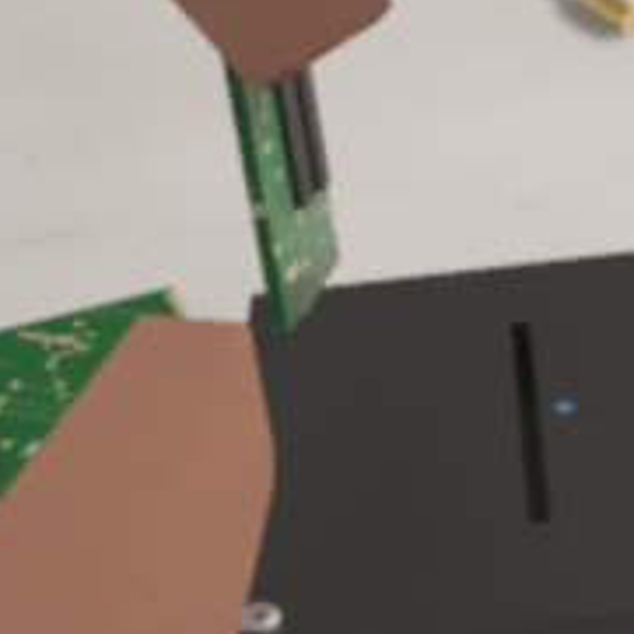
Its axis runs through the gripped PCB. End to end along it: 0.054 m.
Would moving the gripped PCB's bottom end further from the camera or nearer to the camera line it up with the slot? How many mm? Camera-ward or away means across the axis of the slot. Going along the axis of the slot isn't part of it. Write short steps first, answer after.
Bottom at [311, 295], slot at [529, 414]
Gap along the axis ≈ 15.8 mm
Pushed straight in, it lands at [339, 414]
Its miss has a component of 32.8 px further from the camera
Scale that way ≈ 4.74 px/mm
Offset = 32.8 / 4.74 = 6.9 mm
So: 6.9 mm nearer

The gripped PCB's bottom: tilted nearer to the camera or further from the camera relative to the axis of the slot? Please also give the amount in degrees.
19° nearer

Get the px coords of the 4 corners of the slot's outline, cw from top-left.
[509, 323], [529, 321], [551, 521], [528, 524]

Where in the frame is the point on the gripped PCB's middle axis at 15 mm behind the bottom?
[286, 157]

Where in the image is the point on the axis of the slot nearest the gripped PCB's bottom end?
[509, 294]

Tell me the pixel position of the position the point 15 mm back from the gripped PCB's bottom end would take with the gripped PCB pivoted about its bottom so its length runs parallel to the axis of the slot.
[281, 170]
